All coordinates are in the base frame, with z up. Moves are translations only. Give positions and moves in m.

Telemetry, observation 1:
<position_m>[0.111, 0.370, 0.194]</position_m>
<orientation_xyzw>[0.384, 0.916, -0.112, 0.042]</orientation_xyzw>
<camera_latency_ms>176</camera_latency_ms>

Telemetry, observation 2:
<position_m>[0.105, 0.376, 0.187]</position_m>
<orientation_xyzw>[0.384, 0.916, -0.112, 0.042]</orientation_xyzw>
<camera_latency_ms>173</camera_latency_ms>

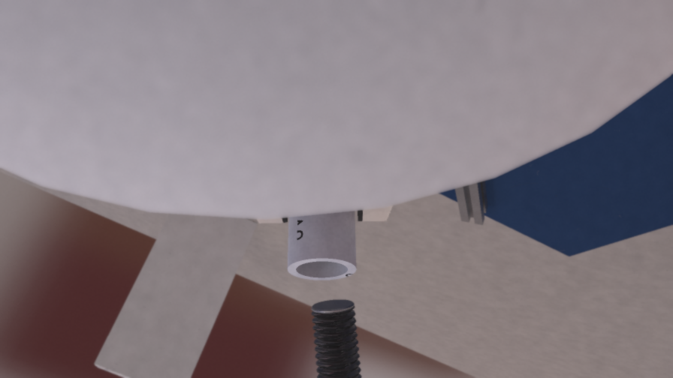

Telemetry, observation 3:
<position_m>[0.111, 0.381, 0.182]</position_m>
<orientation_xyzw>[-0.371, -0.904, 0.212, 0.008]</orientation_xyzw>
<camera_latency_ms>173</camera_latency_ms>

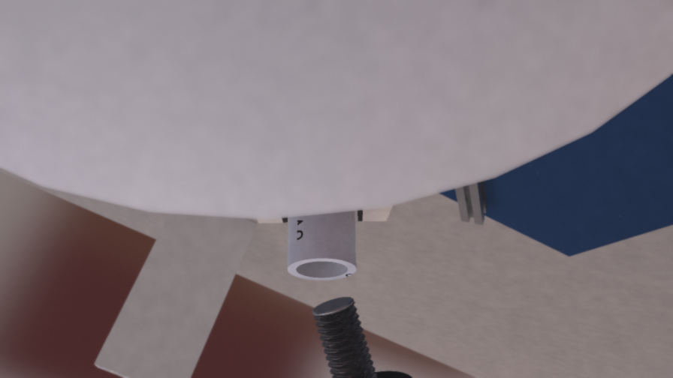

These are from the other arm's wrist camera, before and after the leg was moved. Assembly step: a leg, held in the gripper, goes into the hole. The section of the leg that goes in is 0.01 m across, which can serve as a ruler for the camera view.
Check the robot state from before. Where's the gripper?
[0.111, 0.381, 0.182]
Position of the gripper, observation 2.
[0.105, 0.376, 0.187]
